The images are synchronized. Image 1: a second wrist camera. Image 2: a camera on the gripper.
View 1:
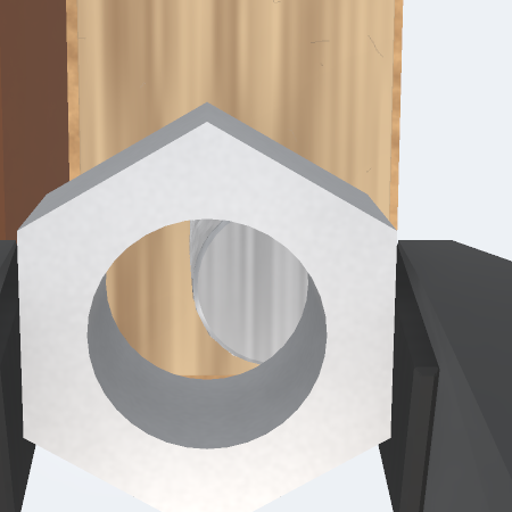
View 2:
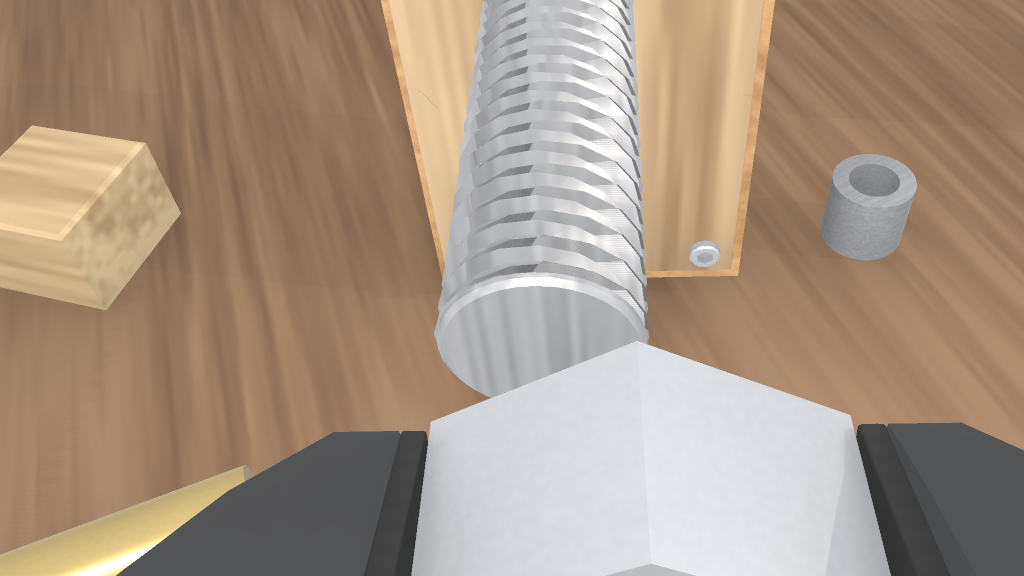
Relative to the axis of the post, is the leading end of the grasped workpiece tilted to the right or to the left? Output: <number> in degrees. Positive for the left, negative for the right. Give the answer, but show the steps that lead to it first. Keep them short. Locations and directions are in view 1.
Leading end at [207, 283]
10 mm back along its center line: [207, 312]
If it were straight, that would be at [209, 308]
The difference has a component of 2.0 px to the left
At about 10.83 px/mm, that's 2.0 / 10.83 = 0.2 mm
Its back end leans asin(0.2 / 10) = 1° that way, so its leading end points to the right
=> -1
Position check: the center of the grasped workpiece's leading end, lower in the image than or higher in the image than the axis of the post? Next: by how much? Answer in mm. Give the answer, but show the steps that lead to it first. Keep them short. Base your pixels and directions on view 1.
Leading end at [207, 283], post at [277, 285]
Gap along the axis ≈ 11.3 mm
Pushed straight on, it lands at [205, 259]
Its miss has a component of 26.2 px toward the top of the picture
Scale that way ≈ 8.69 px/mm
Offset = 26.2 / 8.69 = 3.0 mm
=> higher, 3.0 mm
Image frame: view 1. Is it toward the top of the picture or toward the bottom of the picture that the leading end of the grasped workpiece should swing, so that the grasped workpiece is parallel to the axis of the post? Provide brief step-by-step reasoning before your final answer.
Leading end at [207, 283]
10 mm back along its center line: [207, 312]
If it were straight, that would be at [209, 308]
The difference has a component of 3.8 px toward the bottom of the picture
At about 10.55 px/mm, that's 3.8 / 10.55 = 0.4 mm
Its back end leans asin(0.4 / 10) = 2° that way, so its leading end points toward the top of the picture
=> down
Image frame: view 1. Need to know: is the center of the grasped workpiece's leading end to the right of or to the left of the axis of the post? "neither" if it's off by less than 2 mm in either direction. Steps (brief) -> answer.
Leading end at [207, 283], post at [277, 285]
Gap along the axis ≈ 11.3 mm
Pushed straight on, it lands at [205, 259]
Its miss has a component of 72.6 px to the left
Scale that way ≈ 8.87 px/mm
Offset = 72.6 / 8.87 = 8.2 mm
=> left
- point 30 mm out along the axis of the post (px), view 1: [307, 368]
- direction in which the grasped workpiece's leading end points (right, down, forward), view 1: [0.00, -0.18, 0.98]
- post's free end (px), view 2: [541, 351]
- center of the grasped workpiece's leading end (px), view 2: [635, 479]
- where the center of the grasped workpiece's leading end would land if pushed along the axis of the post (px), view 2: [631, 371]
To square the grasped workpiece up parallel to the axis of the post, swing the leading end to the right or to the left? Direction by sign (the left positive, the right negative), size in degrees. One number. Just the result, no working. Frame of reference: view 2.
-1
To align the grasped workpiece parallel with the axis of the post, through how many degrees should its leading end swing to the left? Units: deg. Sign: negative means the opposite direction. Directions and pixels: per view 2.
-1
